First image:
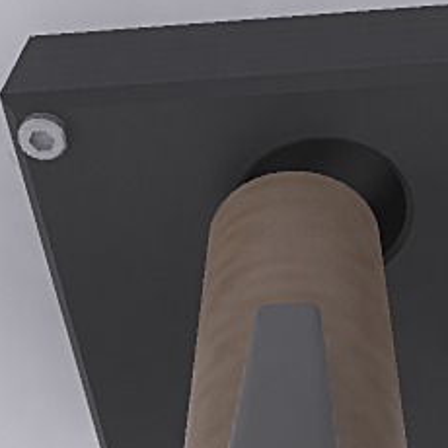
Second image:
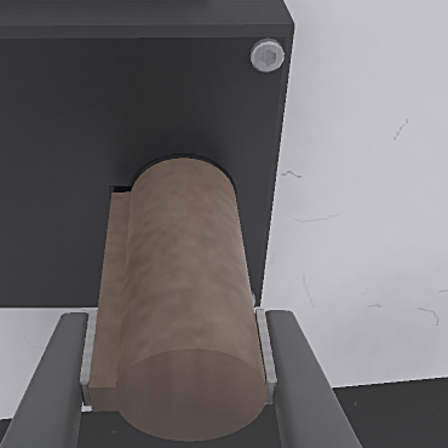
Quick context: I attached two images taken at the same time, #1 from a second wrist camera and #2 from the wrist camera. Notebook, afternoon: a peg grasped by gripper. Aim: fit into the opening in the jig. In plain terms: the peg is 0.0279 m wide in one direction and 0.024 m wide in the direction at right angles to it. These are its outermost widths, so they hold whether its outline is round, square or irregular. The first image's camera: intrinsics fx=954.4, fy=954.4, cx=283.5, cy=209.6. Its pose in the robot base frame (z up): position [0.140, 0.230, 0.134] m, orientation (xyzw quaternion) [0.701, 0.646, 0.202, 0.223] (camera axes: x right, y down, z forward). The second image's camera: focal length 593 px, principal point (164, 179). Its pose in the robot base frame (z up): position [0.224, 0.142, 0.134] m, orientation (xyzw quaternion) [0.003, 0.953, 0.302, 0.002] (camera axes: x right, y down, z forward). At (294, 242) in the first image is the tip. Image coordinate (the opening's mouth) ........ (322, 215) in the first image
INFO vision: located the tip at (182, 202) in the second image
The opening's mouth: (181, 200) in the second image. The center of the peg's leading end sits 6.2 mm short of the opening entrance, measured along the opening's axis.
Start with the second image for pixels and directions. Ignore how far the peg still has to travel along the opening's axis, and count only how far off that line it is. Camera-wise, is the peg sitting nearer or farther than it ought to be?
nearer

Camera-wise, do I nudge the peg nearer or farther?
farther

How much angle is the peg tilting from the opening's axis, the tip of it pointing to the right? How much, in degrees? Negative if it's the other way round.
0

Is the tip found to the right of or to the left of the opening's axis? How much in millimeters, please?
0.2 mm right
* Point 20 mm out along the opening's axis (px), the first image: (326, 305)
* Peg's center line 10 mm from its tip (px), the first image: (294, 288)
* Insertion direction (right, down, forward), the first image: [0.01, -0.57, 0.82]
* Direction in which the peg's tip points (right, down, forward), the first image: [0.01, -0.57, 0.82]
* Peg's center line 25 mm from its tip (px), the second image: (185, 281)
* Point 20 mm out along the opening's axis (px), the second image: (183, 257)
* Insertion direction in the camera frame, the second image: [0.00, -0.58, 0.82]
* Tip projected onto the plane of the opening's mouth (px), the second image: (181, 186)
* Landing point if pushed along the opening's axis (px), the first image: (294, 217)
